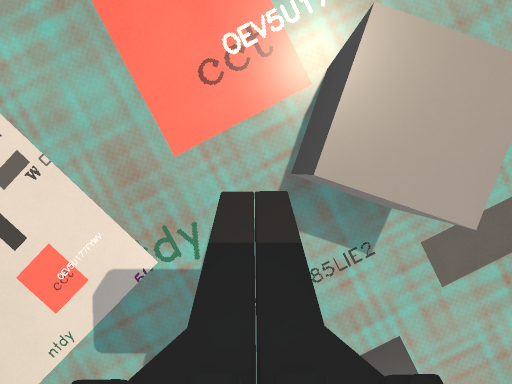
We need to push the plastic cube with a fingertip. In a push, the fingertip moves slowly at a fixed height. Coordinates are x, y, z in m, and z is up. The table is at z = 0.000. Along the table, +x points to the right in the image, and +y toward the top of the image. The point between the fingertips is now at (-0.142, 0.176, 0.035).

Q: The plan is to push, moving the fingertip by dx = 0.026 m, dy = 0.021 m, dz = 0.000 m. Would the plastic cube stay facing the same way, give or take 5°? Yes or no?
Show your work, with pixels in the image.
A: The push goes from (254, 223) to (349, 150).
In the image, it goes mostly right.
The center of mass is at (385, 131). Projected to the push's height, it's at (407, 125).
The push's line passes above the center of mass.
Pushing right, above the center of mass, turns it clockwise.
Answer: No
